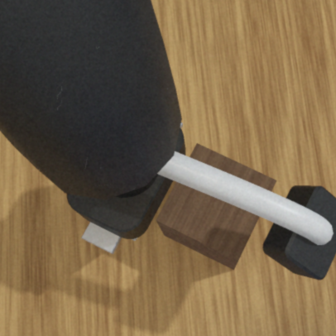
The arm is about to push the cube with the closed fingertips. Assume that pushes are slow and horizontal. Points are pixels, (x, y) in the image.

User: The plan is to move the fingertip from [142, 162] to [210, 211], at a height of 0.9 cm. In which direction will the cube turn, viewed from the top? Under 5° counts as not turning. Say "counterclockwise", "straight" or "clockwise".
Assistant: straight
